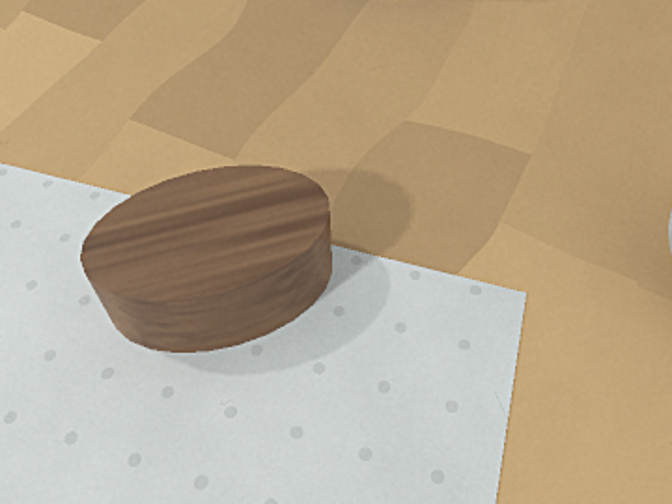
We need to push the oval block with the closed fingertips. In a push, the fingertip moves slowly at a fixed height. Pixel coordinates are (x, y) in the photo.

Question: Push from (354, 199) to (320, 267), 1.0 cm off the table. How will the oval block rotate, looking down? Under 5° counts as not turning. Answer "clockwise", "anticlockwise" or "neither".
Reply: clockwise
